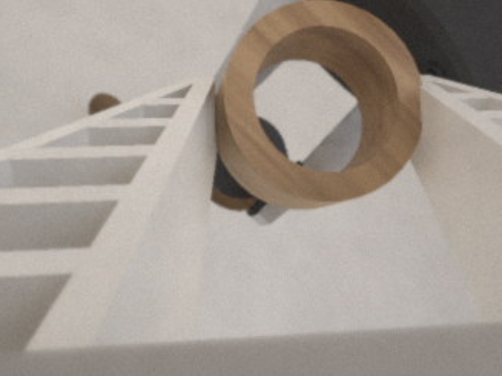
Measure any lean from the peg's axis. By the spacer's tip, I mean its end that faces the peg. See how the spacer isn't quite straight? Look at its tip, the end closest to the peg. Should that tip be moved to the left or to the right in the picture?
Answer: Right
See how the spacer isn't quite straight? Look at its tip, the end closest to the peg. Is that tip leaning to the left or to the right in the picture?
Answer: Left
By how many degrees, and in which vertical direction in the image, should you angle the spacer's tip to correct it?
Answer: 4° up
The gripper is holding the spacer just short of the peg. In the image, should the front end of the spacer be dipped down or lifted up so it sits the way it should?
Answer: up
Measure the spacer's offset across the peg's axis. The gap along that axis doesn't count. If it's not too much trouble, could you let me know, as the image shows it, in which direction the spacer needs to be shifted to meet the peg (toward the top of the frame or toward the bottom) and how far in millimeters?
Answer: Toward the bottom of the frame, 6 mm
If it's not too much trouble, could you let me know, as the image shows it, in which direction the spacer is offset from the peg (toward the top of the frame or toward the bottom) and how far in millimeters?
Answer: Toward the top of the frame, 6 mm
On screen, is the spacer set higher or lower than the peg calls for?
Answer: higher
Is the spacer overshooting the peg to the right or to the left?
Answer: right
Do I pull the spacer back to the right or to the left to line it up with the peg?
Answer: left
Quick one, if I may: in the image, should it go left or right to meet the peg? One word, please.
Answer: left
